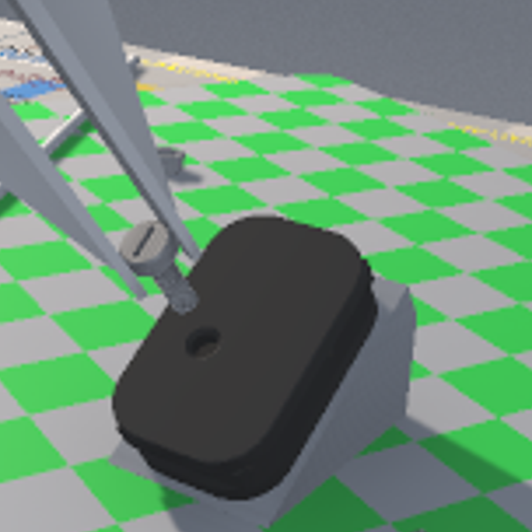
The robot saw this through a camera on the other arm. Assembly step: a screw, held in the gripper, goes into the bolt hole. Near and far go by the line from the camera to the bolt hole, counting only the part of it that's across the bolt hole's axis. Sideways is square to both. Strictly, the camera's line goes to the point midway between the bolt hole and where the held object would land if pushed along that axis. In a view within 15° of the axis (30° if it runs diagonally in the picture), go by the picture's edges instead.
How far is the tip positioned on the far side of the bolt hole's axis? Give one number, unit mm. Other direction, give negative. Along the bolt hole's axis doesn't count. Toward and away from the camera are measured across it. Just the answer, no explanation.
2.6
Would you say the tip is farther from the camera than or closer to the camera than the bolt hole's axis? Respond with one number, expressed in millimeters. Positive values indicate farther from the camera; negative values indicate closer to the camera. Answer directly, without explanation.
2.6
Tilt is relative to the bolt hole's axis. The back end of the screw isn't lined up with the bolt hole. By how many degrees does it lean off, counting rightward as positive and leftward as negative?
-4°
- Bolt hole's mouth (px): (203, 342)
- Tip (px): (185, 302)
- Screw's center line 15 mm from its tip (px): (158, 262)
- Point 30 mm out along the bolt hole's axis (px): (157, 259)
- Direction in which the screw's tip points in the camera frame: [0.32, 0.49, 0.81]
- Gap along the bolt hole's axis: 11.7 mm
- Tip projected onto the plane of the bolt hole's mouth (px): (202, 333)
